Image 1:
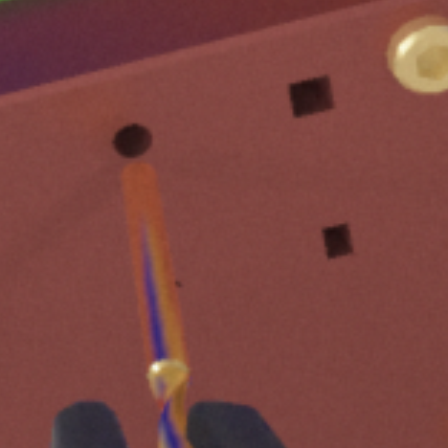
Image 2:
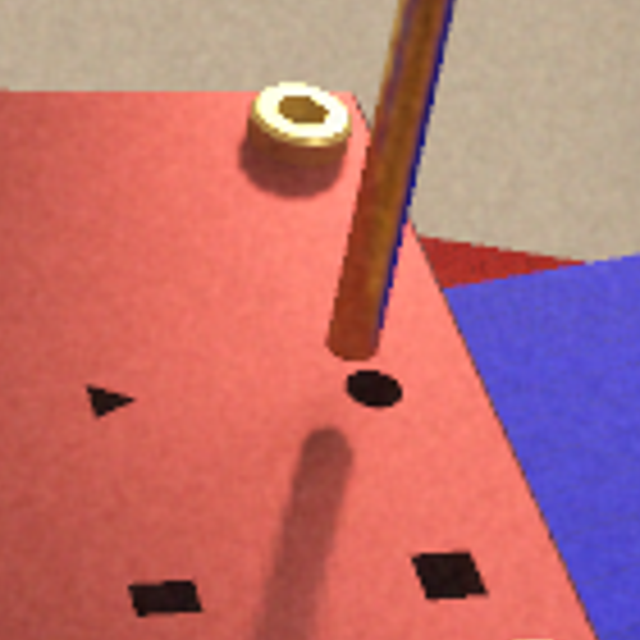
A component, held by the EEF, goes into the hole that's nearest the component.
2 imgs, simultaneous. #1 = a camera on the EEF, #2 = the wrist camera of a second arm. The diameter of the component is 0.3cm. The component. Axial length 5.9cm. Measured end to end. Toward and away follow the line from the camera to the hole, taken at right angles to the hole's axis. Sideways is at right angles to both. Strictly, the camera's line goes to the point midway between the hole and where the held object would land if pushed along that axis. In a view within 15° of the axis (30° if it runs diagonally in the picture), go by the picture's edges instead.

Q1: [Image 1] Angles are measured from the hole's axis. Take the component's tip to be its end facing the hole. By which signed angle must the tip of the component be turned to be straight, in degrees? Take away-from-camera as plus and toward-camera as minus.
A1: -5.2°
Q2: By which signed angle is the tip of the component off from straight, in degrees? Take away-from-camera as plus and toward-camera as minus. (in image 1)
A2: +5.2°
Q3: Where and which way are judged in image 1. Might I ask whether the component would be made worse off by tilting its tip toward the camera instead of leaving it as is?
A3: No
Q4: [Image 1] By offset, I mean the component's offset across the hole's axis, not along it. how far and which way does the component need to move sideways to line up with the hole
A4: 1 mm right
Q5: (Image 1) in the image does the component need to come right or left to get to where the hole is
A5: right
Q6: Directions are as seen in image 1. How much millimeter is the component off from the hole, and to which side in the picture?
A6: 1 mm to the left
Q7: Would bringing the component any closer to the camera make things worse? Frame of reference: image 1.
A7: No
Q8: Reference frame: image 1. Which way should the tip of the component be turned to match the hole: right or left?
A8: Left
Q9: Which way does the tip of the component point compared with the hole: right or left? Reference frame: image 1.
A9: Right
